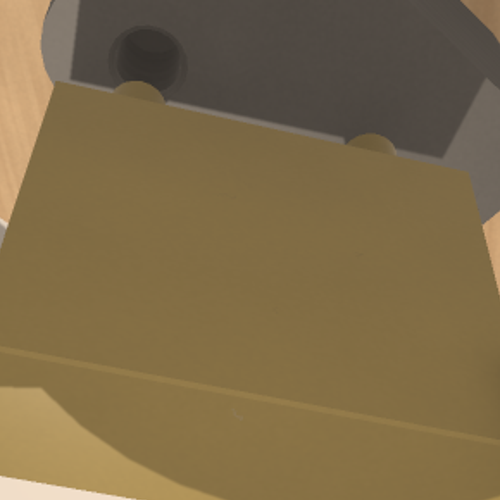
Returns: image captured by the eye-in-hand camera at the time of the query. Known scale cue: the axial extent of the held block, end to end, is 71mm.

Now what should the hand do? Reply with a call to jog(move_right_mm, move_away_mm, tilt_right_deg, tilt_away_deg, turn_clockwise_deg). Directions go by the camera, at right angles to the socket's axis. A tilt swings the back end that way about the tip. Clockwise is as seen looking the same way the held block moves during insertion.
jog(-2.3, 2.7, 0, 1, 29)
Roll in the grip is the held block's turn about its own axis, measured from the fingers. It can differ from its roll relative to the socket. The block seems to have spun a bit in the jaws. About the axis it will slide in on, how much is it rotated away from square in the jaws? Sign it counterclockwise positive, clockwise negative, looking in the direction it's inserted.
-13°
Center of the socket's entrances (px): (238, 139)
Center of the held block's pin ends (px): (254, 133)
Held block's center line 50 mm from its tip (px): (248, 337)
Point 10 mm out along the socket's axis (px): (237, 173)
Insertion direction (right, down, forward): [0.01, -0.70, 0.71]
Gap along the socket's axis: 3.2 mm
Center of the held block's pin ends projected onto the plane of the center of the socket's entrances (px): (254, 122)
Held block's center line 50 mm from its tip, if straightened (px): (251, 344)
